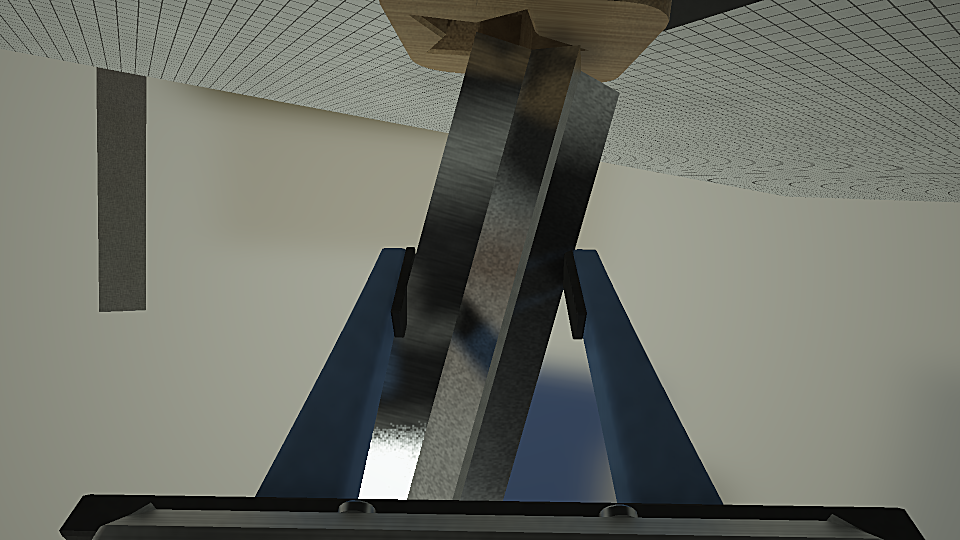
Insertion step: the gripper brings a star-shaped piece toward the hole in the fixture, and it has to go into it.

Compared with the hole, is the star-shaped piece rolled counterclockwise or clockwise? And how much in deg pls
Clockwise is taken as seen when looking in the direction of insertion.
0°

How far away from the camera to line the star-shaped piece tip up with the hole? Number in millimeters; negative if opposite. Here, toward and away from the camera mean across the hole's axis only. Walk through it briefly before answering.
Tip at (540, 70), hole at (493, 42)
Gap along the axis ≈ 4.5 mm
Pushed straight in, it lands at (542, 53)
Its miss has a component of 7.2 px away from the camera
Scale that way ≈ 1.23 px/mm
Offset = 7.2 / 1.23 = 5.9 mm
So: -5.9

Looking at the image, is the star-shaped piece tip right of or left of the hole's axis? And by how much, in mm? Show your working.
Tip at (540, 70), hole at (493, 42)
Gap along the axis ≈ 4.5 mm
Pushed straight in, it lands at (542, 53)
Its miss has a component of 49.7 px right
Scale that way ≈ 3.77 px/mm
Offset = 49.7 / 3.77 = 13.2 mm
So: Right, 13.2 mm

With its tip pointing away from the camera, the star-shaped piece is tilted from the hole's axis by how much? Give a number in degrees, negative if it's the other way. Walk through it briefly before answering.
If it were straight, the star-shaped piece would be seen about 75° from end-on
It's seen about 69° from end-on
Its rear end leans 75 - 69 = 6° toward the camera, so its tip points away from the camera
So: 6

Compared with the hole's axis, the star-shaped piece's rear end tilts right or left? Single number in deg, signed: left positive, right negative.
10

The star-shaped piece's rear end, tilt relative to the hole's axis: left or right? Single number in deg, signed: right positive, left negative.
-10
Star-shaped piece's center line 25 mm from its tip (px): (516, 160)
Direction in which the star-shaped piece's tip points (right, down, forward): [0.27, -0.96, -0.04]
